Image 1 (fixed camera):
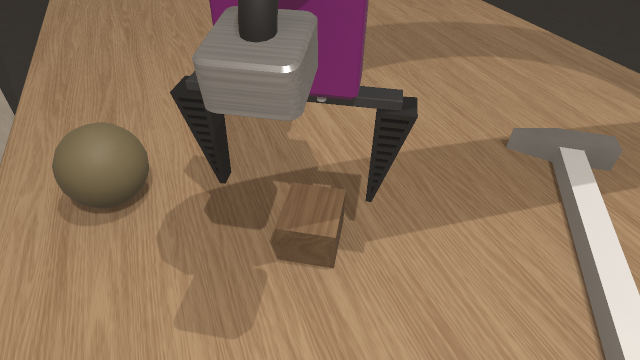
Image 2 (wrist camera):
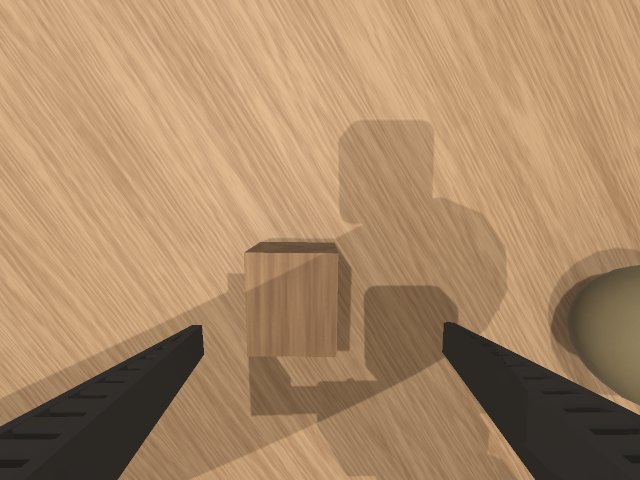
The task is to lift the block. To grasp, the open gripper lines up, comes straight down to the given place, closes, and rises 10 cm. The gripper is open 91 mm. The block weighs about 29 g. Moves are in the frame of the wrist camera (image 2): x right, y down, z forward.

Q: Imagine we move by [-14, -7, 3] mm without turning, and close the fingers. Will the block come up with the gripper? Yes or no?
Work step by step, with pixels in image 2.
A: Open fingertips: [172, 319] and [404, 316]
Their height above the table: 33 mm
Way in: clear.
Between the pads: nothing. They close 4 mm short of it.
Answer: No
